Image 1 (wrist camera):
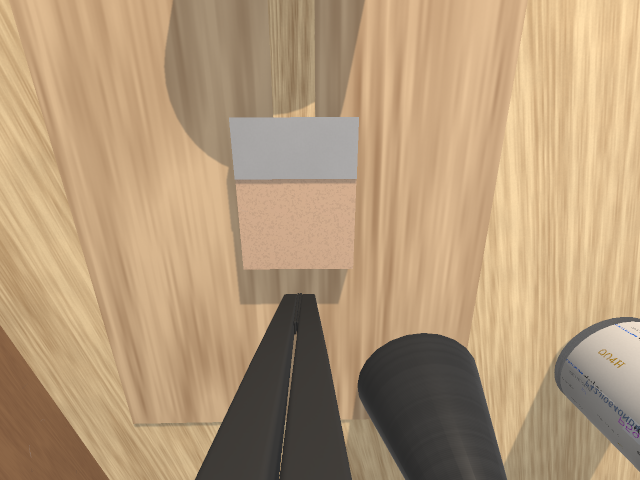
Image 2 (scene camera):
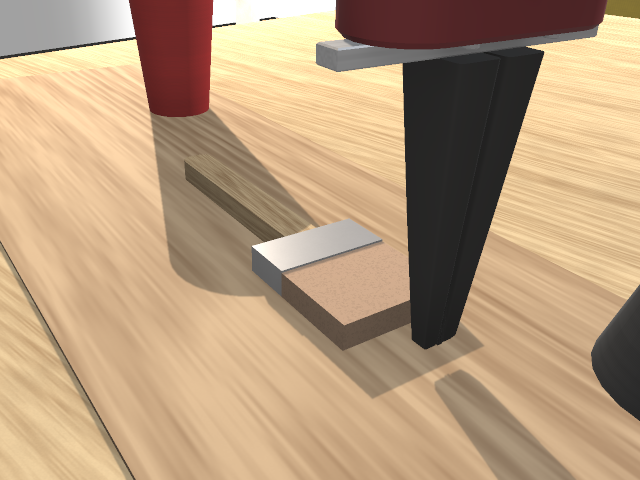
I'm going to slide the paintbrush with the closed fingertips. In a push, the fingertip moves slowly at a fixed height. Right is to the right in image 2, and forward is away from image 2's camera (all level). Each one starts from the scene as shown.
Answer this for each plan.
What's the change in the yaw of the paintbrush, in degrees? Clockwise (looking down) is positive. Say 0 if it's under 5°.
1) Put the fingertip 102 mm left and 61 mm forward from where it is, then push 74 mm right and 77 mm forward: 41
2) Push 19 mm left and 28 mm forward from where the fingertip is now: 0
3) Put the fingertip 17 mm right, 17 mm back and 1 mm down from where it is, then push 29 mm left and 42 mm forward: 0
